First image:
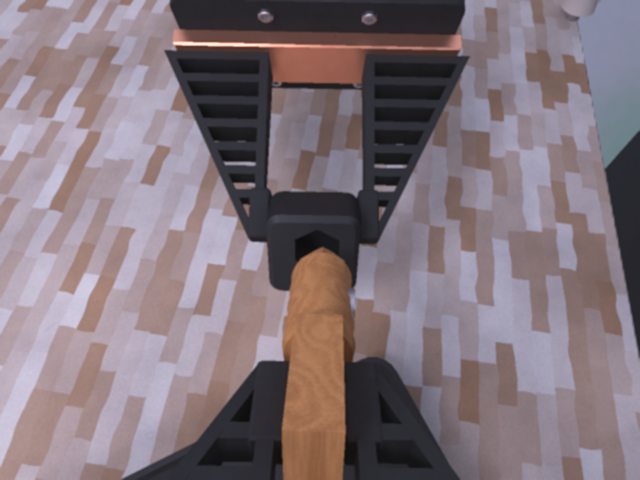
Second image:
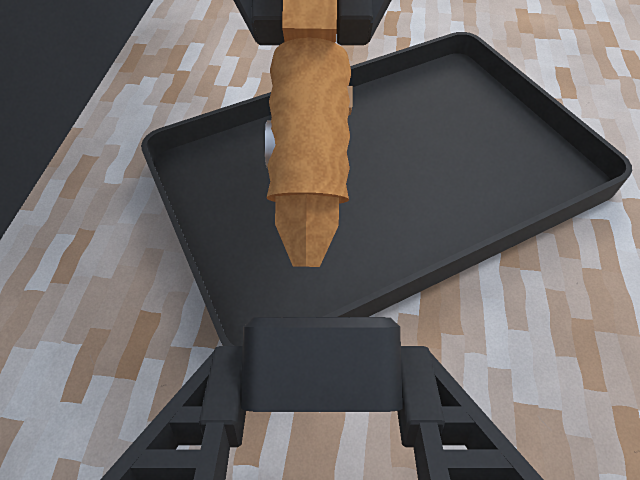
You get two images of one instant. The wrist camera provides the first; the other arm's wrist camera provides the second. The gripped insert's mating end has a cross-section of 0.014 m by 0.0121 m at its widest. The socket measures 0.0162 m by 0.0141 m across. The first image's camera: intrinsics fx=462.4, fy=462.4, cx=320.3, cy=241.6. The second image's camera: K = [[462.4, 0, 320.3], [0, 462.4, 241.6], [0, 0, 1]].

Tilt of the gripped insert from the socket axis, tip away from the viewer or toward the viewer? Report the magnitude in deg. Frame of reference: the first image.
Away, 6°
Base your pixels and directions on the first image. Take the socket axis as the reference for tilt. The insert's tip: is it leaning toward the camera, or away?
away
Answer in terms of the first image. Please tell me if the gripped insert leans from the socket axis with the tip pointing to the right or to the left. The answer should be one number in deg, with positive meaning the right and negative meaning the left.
1
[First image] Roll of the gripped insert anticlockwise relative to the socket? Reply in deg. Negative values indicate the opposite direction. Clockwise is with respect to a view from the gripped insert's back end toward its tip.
0
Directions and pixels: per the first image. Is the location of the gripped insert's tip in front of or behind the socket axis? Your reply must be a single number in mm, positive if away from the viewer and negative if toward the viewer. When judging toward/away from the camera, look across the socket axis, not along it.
-5.5
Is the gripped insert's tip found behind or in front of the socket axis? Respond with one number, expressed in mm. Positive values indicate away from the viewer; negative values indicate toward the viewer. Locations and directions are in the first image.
-5.5
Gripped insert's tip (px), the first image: (322, 255)
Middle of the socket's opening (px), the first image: (317, 250)
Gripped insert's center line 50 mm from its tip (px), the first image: (316, 385)
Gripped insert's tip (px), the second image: (306, 266)
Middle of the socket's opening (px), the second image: (315, 317)
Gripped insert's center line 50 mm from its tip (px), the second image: (311, 18)
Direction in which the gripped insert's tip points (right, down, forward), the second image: [-0.02, 1.00, -0.05]
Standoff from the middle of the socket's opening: 9.9 mm
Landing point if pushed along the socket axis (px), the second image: (306, 317)
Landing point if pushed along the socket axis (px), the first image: (322, 236)
